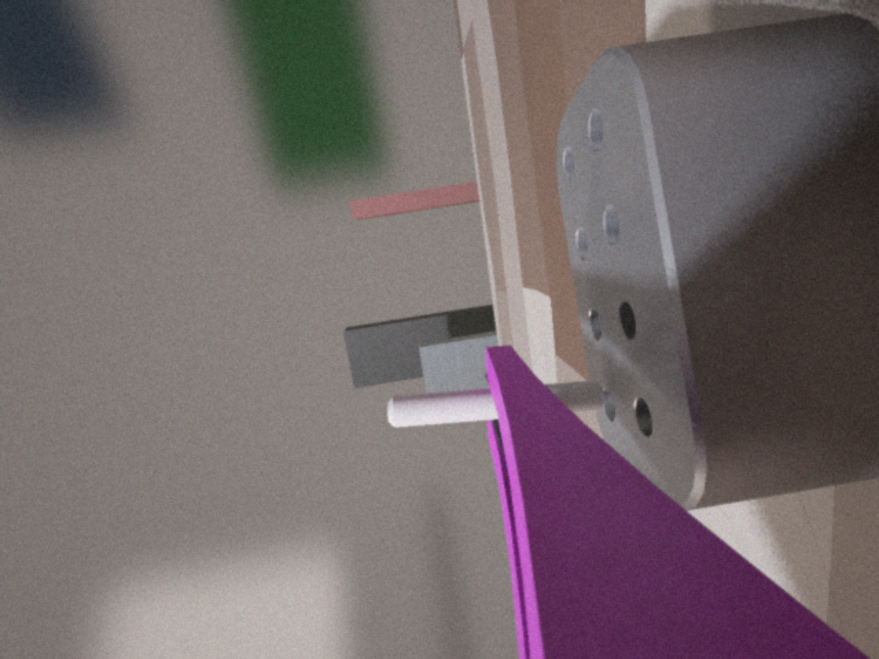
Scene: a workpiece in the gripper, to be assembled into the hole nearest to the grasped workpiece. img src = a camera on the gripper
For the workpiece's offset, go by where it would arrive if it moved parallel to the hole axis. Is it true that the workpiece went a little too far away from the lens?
No
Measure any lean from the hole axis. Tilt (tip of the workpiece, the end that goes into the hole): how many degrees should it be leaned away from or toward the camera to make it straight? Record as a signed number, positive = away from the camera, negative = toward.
-2°
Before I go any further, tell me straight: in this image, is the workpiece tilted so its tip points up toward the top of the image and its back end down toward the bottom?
No
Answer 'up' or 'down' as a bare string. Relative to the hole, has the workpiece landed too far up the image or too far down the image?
up
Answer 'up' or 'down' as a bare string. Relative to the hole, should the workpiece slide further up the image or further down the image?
down
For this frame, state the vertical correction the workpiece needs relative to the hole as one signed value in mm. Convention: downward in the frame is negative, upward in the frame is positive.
-1.8 mm
